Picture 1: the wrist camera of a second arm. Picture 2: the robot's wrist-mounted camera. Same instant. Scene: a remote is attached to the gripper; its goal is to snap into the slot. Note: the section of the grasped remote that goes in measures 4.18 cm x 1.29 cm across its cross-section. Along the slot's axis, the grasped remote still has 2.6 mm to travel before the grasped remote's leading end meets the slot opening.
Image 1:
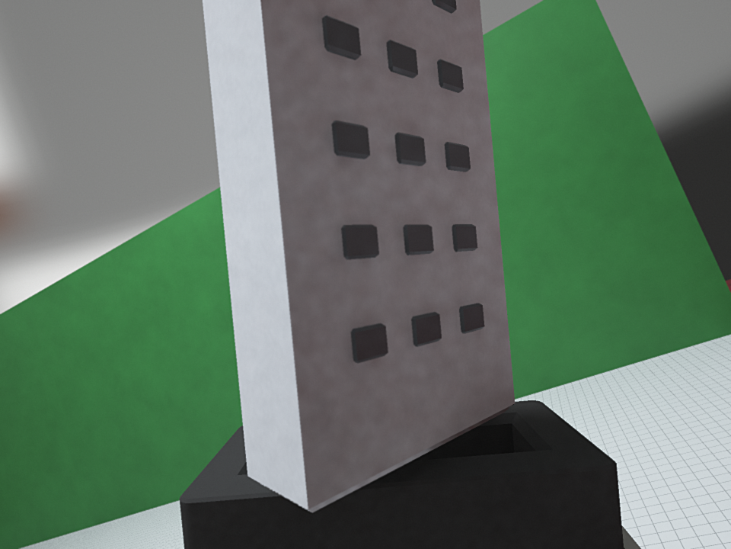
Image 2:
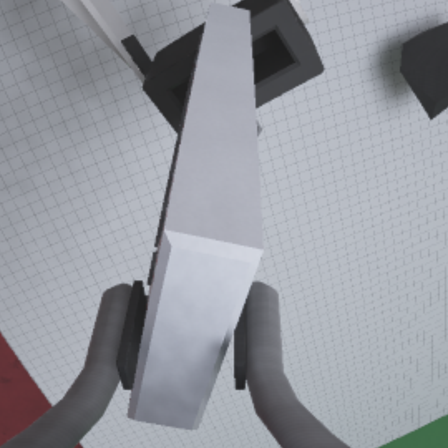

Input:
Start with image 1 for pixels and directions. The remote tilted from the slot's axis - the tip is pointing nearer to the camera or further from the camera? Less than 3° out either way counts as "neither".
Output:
neither
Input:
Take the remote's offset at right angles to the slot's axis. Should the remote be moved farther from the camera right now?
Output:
Yes
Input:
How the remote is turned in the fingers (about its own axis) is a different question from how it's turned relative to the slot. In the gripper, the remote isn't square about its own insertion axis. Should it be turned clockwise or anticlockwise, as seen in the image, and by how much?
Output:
anticlockwise, 16°
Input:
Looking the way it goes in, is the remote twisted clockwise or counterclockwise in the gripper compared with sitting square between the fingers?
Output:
It's twisted clockwise in the gripper.
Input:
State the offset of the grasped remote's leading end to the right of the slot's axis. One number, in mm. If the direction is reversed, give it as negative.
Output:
1.4
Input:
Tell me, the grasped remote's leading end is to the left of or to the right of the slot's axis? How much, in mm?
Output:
right, 1.4 mm
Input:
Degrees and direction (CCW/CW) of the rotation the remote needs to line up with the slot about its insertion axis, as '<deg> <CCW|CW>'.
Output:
44 CW
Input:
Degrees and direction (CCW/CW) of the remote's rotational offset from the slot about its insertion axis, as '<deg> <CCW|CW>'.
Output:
44 CCW
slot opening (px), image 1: (391, 440)
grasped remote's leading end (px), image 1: (400, 443)
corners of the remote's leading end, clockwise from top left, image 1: (264, 485), (453, 403), (504, 412), (312, 512)
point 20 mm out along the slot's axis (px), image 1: (380, 318)
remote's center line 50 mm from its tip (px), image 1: (369, 98)
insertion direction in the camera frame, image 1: [0.09, 1.00, 0.01]
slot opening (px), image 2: (232, 77)
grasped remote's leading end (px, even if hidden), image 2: (215, 61)
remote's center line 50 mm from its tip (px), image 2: (208, 121)
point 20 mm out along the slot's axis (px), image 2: (231, 98)
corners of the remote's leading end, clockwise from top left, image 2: (213, 5), (244, 12), (217, 114), (189, 108)
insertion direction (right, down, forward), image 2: [0.03, -0.66, 0.75]
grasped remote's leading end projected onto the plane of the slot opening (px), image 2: (215, 59)
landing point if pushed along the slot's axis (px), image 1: (402, 461)
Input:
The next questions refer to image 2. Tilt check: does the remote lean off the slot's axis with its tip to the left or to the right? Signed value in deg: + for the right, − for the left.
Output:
0
